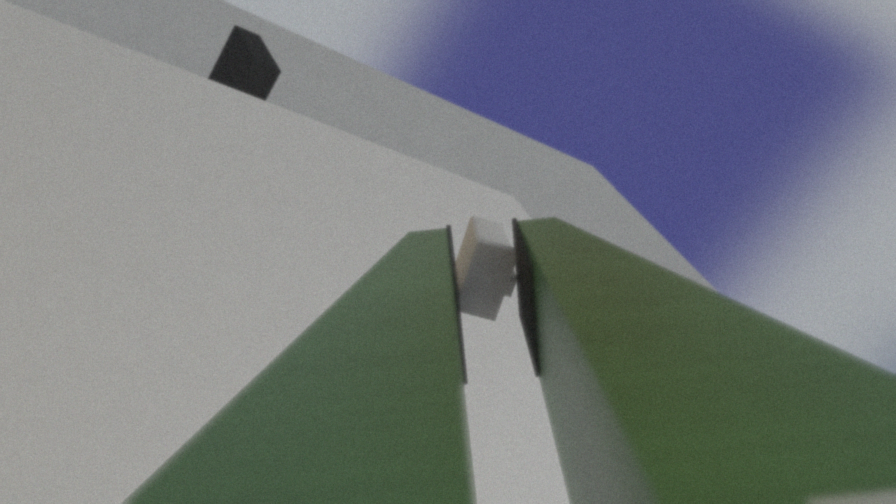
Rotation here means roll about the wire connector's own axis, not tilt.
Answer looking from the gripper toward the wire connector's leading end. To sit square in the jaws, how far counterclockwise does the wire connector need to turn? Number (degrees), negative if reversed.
23
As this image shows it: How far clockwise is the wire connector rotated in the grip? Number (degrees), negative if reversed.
23
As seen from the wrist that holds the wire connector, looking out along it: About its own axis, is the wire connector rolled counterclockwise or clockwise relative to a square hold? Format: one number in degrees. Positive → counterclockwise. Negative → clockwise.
-23
